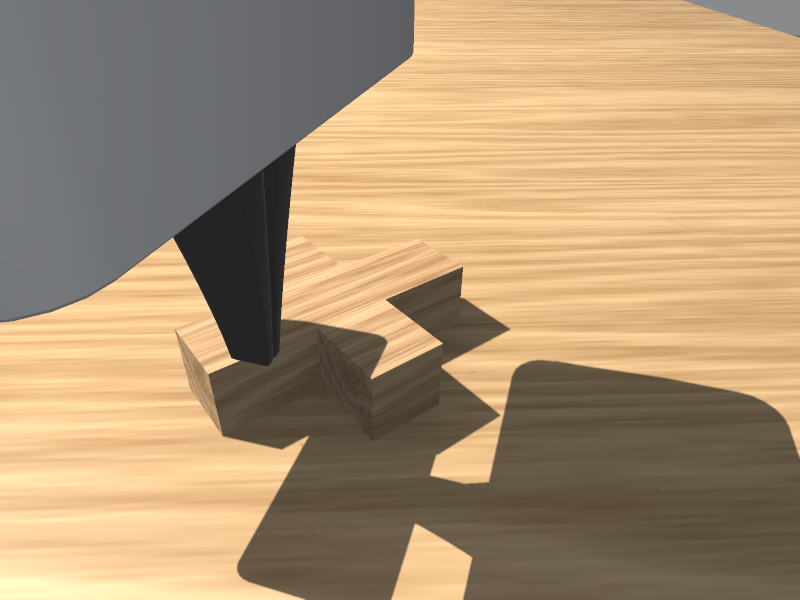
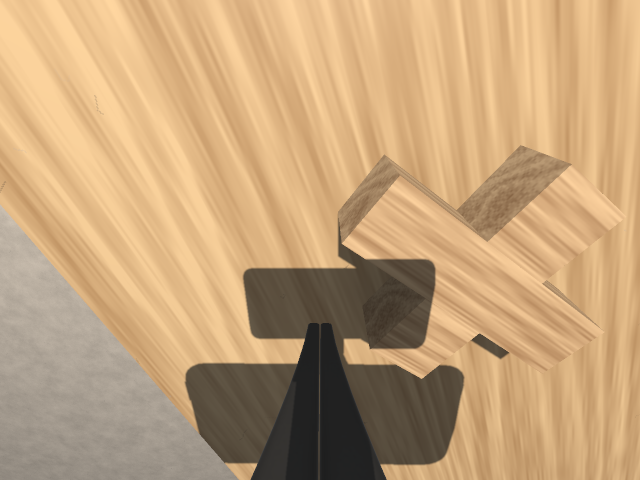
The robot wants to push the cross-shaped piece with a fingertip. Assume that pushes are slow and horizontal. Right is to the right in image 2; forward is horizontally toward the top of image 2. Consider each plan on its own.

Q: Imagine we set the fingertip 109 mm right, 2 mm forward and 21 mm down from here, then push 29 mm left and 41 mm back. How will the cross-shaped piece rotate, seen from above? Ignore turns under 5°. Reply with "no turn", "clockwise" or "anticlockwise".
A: clockwise

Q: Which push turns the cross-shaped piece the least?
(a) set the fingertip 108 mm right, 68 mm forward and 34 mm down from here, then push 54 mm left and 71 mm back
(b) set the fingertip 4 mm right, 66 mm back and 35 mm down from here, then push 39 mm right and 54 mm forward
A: (b)

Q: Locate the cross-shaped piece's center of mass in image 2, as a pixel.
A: [467, 270]

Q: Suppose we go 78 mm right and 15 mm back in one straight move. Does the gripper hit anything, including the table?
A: No.

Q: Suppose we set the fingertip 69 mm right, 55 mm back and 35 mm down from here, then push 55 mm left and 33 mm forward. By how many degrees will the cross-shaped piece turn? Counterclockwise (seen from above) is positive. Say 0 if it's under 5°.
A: -34

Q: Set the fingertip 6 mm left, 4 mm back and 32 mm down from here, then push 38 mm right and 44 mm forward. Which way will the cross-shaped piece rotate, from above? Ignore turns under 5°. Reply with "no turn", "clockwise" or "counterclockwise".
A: clockwise

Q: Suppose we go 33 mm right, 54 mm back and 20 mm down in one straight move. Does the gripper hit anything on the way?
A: No

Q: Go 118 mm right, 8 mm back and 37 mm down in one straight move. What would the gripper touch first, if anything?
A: The cross-shaped piece

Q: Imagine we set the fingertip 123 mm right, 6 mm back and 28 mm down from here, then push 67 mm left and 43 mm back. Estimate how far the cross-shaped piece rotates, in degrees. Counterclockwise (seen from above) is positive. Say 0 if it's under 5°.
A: -43

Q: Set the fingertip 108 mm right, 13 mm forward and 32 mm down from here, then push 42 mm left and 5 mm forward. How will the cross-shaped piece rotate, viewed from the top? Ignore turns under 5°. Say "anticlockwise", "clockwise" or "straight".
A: anticlockwise

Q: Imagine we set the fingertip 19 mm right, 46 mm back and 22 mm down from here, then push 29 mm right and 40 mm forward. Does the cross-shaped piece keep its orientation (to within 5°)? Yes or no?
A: Yes

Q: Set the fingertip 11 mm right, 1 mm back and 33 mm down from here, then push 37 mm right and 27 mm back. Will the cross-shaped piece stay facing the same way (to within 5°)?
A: No

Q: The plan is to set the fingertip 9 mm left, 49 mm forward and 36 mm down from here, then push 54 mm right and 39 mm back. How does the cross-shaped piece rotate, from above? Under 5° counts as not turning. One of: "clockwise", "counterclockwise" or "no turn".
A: no turn

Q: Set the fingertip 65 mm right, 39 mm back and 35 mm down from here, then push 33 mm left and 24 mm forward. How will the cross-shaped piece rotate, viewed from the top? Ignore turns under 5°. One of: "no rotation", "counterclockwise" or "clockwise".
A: clockwise

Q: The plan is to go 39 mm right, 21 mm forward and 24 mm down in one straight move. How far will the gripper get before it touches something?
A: About 35 mm

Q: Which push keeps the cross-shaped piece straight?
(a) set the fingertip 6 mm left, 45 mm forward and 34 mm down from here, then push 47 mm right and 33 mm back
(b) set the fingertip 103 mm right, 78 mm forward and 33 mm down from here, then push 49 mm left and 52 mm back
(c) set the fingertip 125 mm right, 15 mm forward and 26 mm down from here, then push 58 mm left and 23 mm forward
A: (a)
